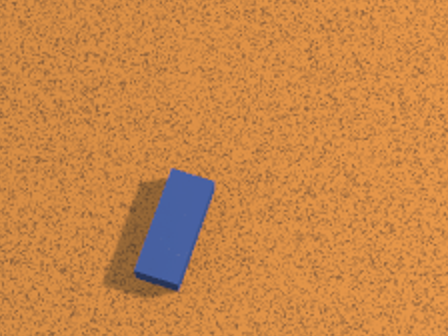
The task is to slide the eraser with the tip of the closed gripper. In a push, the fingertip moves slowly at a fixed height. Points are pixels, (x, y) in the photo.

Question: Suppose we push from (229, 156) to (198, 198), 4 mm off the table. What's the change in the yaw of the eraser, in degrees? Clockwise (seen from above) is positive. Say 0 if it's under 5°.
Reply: 0

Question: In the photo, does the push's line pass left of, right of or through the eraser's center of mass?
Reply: Through it

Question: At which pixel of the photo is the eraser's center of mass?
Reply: (175, 229)
